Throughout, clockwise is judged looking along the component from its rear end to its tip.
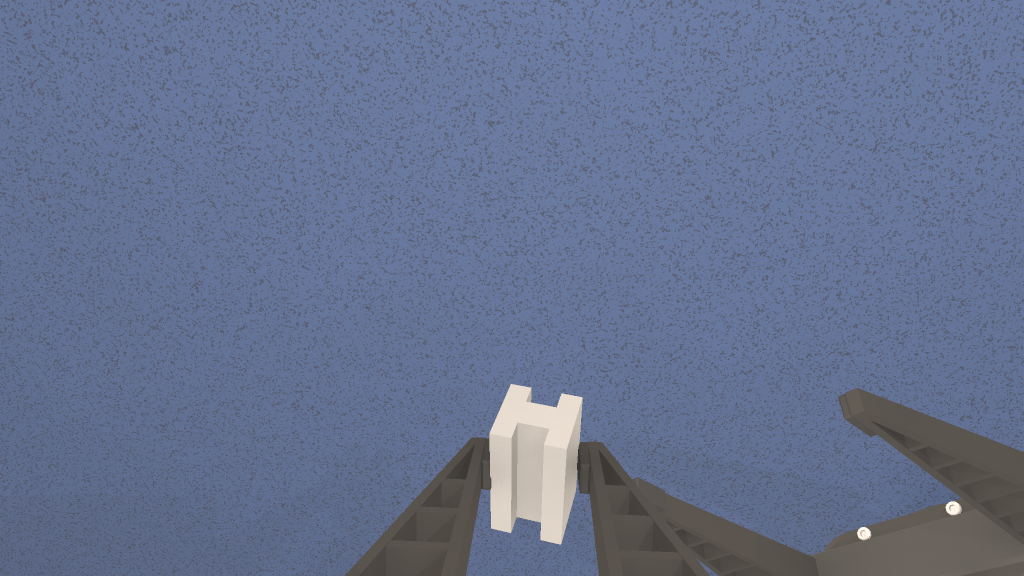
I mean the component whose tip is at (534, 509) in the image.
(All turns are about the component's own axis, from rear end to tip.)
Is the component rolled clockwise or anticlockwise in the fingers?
clockwise
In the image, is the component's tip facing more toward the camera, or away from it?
away
